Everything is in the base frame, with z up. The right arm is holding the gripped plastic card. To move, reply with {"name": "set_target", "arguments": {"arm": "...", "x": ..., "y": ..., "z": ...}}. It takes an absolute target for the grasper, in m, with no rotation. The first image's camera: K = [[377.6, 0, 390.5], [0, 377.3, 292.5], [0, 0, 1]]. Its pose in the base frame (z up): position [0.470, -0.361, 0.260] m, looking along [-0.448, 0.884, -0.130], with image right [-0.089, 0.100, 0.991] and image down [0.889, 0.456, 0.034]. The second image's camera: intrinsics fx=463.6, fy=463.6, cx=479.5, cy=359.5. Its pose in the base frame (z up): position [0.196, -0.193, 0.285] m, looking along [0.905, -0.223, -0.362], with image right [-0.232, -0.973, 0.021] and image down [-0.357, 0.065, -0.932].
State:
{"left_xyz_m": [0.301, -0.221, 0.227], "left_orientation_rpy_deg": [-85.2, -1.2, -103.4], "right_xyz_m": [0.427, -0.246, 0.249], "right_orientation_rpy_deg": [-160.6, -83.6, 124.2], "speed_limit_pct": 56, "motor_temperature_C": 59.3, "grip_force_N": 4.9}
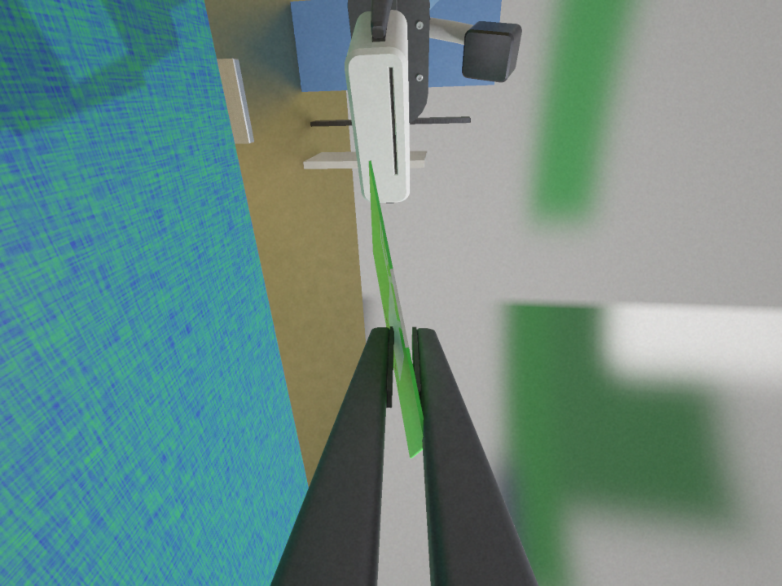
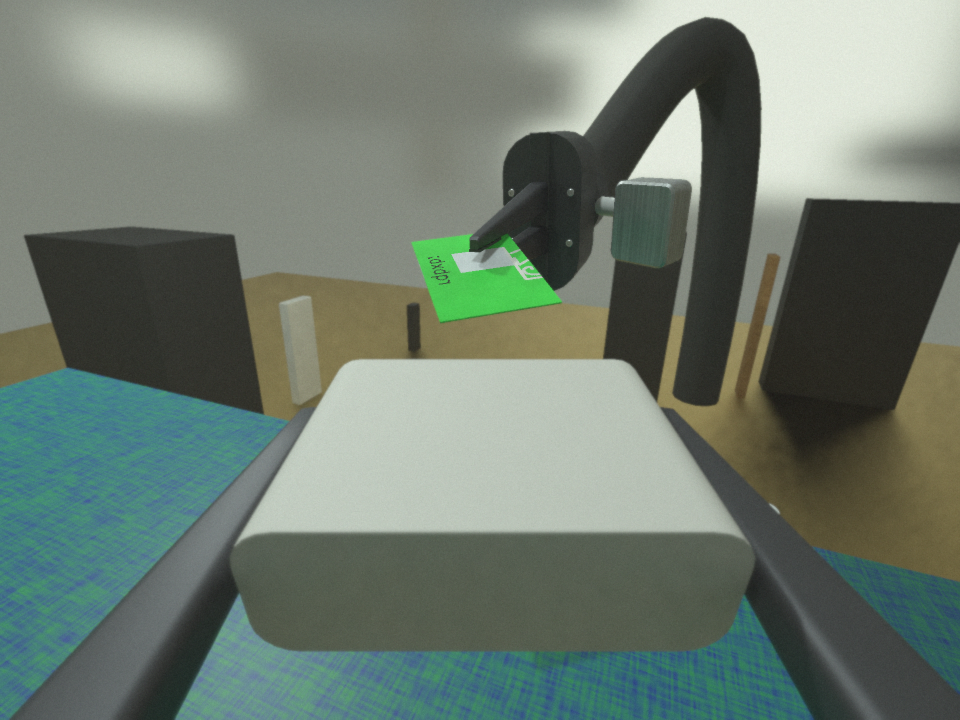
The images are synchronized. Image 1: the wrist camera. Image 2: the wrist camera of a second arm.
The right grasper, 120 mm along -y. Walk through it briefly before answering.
Now at [0.427, -0.246, 0.249]
Move by [0.000, -0.120, 0.000]
x: 0.427 + 0.000 = 0.427
y: -0.246 - 0.120 = -0.366
z: 0.249 + 0.000 = 0.249
Final answer: {"name": "set_target", "arguments": {"arm": "right", "x": 0.427, "y": -0.366, "z": 0.249}}
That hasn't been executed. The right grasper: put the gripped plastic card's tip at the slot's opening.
{"name": "set_target", "arguments": {"arm": "right", "x": 0.357, "y": -0.228, "z": 0.249}}
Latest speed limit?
56%
